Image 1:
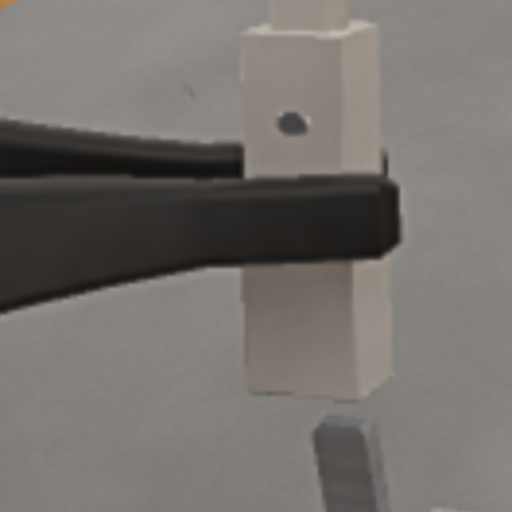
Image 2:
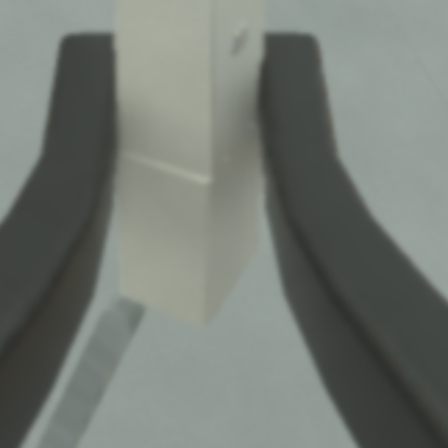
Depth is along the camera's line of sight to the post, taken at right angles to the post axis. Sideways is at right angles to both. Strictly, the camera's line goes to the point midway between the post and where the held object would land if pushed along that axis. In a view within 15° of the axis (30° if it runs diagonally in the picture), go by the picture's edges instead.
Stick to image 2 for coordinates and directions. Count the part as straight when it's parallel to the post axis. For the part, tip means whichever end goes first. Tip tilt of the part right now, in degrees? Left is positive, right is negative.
-21°

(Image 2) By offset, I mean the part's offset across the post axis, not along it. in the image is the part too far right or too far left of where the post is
too far right

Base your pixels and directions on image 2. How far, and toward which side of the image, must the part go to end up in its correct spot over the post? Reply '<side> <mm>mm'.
left 3.8mm

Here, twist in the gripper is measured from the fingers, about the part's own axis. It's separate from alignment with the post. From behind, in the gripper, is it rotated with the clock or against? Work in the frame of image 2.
with
